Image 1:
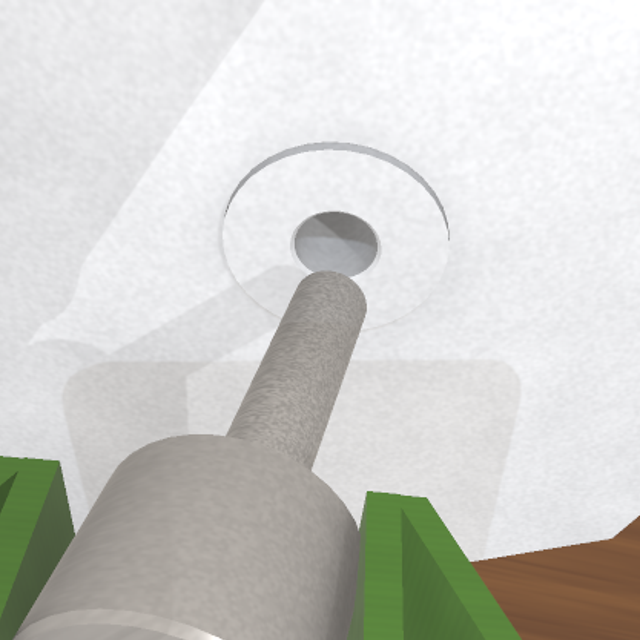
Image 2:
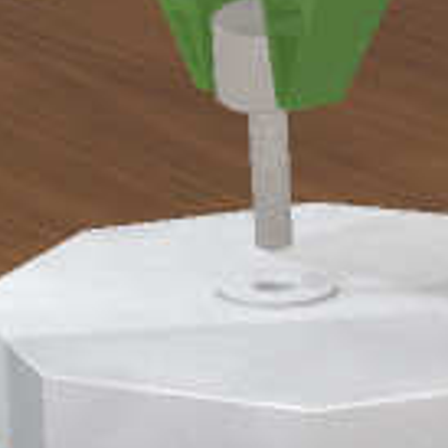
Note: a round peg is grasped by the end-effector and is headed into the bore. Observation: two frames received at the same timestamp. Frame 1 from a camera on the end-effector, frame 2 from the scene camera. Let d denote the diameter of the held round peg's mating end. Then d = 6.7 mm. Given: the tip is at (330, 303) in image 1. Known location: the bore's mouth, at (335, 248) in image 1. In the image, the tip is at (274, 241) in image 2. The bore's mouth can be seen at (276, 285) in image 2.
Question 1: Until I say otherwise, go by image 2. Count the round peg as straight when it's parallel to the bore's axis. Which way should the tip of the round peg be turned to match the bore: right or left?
Left

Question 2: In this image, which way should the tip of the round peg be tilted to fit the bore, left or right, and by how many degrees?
Left, 2 degrees

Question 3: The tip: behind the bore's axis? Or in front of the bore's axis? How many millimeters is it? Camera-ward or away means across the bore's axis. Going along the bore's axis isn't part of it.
In front, 0.3 mm

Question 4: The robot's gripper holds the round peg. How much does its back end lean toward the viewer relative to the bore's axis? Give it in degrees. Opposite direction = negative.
14

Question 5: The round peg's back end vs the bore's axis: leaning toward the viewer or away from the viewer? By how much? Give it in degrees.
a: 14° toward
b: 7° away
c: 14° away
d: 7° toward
a

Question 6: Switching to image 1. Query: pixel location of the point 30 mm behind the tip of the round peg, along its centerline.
(237, 528)

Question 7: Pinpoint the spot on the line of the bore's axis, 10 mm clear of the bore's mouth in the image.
(329, 319)

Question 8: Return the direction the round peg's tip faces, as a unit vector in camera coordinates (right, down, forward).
[0.18, -0.61, 0.77]

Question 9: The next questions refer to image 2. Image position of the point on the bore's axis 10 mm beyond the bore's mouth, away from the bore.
(275, 232)

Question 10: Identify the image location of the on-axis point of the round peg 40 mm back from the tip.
(263, 45)

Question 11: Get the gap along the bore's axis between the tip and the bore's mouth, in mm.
8.3 mm

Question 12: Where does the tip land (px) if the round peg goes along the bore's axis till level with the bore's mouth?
(274, 285)

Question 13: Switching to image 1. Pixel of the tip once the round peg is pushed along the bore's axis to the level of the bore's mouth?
(335, 245)

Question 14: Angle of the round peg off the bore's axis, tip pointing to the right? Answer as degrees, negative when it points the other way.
9

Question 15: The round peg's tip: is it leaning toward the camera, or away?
away

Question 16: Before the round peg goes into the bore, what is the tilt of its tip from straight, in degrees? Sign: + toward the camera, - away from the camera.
-11°
